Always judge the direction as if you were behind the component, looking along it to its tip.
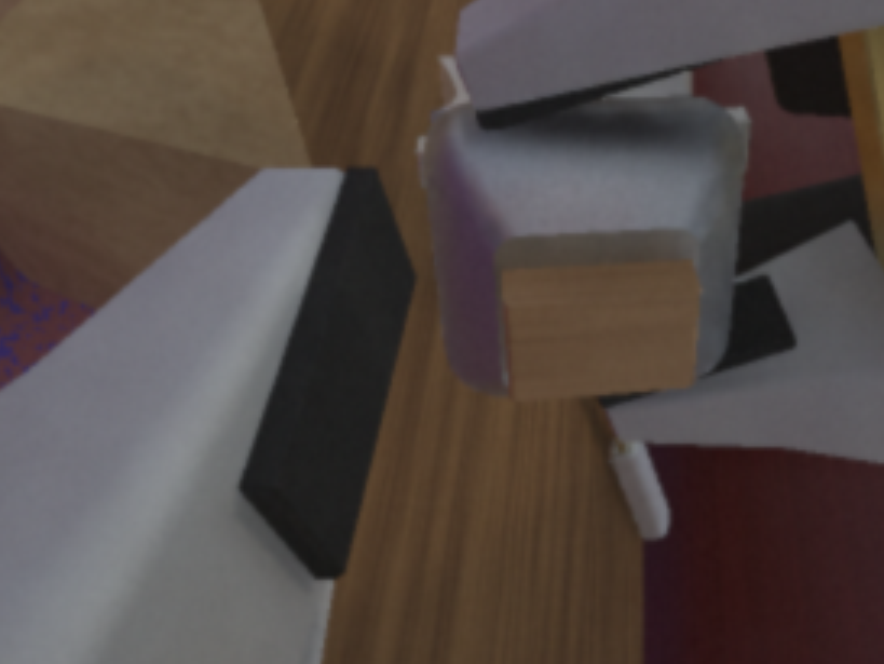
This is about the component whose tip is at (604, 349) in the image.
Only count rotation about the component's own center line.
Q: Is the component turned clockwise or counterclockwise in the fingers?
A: Counterclockwise
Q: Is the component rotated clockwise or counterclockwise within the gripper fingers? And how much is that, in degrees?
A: Counterclockwise, 17°
